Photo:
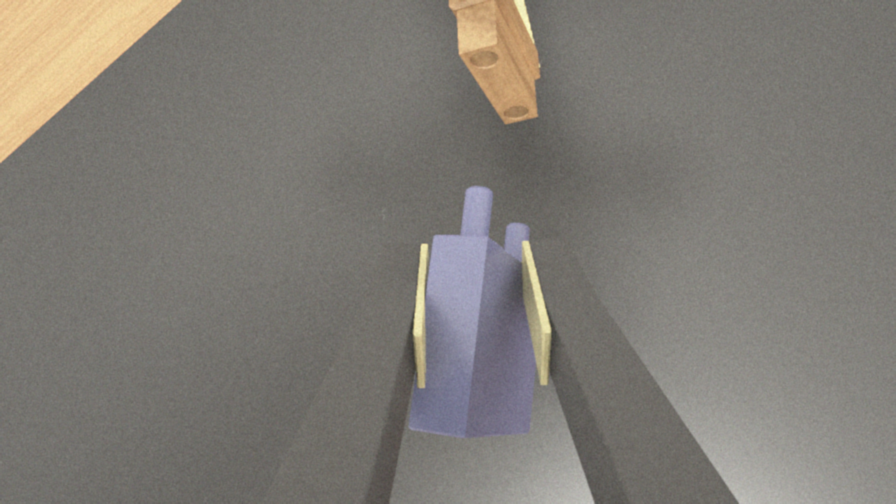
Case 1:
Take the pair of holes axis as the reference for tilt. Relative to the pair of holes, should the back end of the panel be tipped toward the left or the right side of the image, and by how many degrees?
Toward the right side, 10 degrees

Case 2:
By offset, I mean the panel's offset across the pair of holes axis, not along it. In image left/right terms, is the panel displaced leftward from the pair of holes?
Yes

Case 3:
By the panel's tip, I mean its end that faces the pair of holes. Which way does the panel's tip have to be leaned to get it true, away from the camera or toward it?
Away

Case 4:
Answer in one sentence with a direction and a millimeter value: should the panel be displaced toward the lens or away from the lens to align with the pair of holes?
It should be displaced 13 mm away from the lens.

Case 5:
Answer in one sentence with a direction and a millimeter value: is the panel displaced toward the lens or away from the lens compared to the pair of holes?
It is displaced 13 mm toward the lens.

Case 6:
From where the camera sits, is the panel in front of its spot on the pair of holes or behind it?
in front
